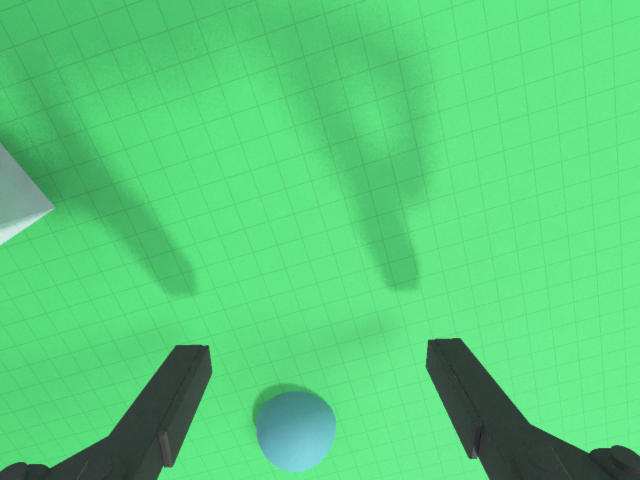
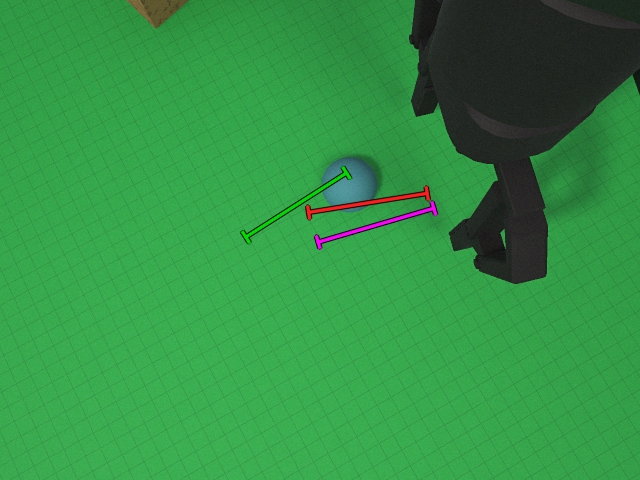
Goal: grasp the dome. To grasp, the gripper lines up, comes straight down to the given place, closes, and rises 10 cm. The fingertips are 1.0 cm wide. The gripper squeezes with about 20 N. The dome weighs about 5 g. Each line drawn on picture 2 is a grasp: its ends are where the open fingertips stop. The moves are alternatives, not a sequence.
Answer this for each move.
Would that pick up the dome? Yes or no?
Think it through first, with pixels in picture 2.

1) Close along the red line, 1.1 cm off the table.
Open fingertips: [308, 212] and [427, 193]
Way in: clear.
The fingers overlap it by 0.1 cm from their tips.
They only catch its edge, so the first finger pushes it aside.
Answer: No

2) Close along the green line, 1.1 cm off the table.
Open fingertips: [245, 237] and [346, 172]
Way in: a finger hits the dome at [350, 174].
Answer: No
